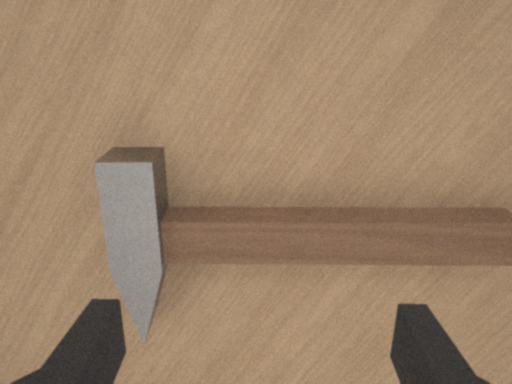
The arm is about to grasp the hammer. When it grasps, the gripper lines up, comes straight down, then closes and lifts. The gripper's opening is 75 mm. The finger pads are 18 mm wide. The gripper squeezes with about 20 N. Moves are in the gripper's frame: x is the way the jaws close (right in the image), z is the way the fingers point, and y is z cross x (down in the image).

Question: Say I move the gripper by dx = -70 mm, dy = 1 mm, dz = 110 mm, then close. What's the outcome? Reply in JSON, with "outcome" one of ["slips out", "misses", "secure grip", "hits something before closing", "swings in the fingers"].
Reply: {"outcome": "misses"}

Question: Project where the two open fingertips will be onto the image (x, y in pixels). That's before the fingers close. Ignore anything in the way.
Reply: (50, 187) and (195, 189)
